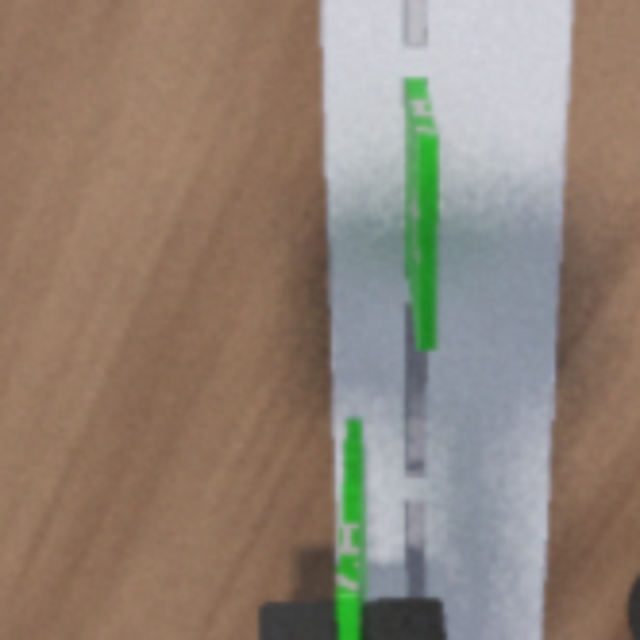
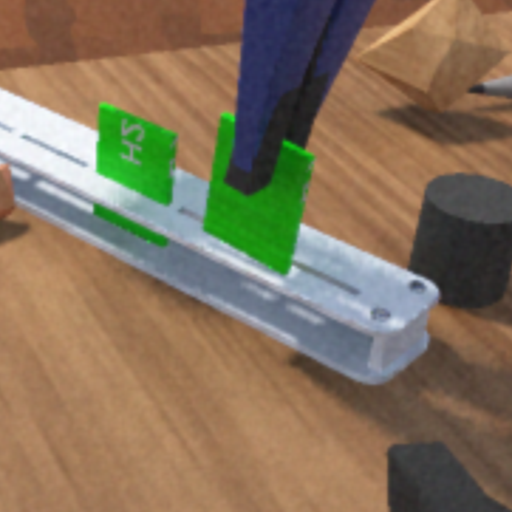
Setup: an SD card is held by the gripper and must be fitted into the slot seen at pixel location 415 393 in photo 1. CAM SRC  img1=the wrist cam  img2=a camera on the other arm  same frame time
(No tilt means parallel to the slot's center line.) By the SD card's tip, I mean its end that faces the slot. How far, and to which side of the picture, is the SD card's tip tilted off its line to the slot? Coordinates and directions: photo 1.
3° to the right

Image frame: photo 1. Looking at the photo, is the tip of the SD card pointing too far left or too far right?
It's pointing too far right.

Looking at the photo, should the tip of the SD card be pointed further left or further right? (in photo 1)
It should be pointed further left.

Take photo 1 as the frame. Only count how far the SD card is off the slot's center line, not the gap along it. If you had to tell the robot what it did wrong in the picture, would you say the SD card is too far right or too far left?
I'd say it's too far left.

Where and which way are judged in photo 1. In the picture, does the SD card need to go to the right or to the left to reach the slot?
It needs to go to the right.

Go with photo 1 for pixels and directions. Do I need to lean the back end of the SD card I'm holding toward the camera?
Yes.

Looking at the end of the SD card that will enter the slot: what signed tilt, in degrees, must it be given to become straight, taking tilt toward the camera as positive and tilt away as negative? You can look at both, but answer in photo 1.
-5°

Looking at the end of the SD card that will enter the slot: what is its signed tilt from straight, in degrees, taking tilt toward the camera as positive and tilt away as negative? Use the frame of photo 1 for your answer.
5°

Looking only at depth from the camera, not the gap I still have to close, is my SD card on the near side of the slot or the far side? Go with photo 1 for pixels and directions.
It's on the far side.

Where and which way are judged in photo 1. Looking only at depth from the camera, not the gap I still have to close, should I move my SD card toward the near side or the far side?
Toward the near side.
